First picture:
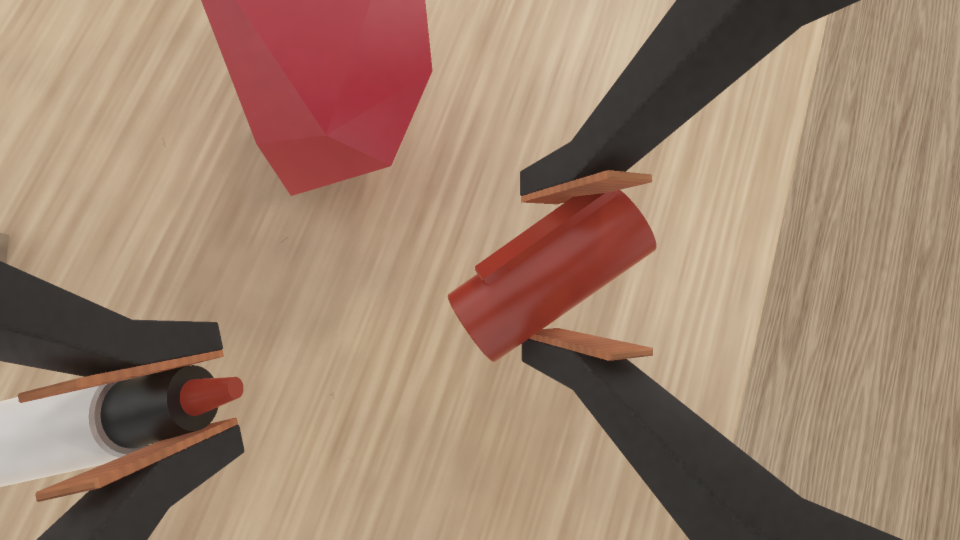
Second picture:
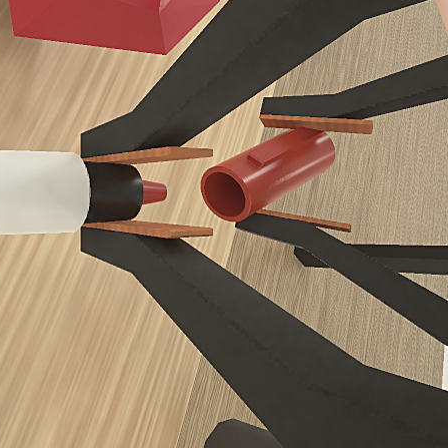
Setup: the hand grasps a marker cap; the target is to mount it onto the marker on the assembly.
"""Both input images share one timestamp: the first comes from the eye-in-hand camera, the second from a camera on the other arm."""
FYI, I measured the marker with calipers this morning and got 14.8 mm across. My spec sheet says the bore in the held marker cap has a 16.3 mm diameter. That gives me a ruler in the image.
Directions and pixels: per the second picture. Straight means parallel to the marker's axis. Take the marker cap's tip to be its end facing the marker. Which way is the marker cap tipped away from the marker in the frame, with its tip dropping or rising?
dropping

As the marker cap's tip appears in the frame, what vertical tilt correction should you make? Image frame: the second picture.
Tip tilted up

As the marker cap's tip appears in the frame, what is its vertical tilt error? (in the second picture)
Tip tilted down

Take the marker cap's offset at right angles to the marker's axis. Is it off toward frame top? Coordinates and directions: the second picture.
No

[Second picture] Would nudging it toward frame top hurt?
No

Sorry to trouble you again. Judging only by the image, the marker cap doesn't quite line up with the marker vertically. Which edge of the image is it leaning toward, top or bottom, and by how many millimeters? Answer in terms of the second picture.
Bottom, 1 mm

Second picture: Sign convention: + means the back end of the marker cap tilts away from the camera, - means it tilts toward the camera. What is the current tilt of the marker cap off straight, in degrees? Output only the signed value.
+5.0

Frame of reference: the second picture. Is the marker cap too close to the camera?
No.

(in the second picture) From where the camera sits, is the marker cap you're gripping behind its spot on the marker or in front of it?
Behind
